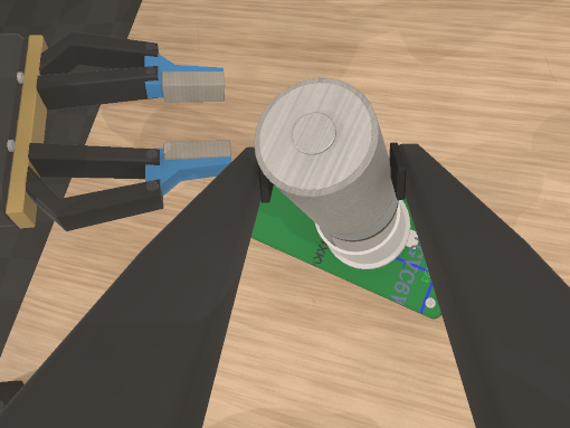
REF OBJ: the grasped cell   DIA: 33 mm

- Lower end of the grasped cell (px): (354, 197)
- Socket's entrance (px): (356, 210)
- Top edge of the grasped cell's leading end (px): (353, 156)
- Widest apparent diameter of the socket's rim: 82 px
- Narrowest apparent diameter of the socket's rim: 78 px
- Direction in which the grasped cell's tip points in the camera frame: [0.20, 0.34, 0.92]
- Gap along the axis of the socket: 19.1 mm
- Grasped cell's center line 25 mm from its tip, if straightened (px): (340, 177)
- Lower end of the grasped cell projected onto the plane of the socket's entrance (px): (362, 210)
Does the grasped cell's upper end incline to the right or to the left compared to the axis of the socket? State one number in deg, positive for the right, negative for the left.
1
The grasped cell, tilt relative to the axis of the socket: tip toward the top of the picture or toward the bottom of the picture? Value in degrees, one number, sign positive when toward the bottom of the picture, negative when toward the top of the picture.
0
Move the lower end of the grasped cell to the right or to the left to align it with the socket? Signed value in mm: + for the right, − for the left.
-2.7
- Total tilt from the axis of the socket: 1 deg
